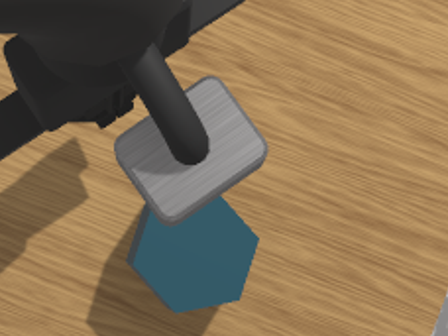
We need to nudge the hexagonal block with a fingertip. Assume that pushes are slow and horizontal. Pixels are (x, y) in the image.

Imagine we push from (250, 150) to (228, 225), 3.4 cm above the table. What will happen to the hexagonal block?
It slides, and turns clockwise by about 10° (seen from above).
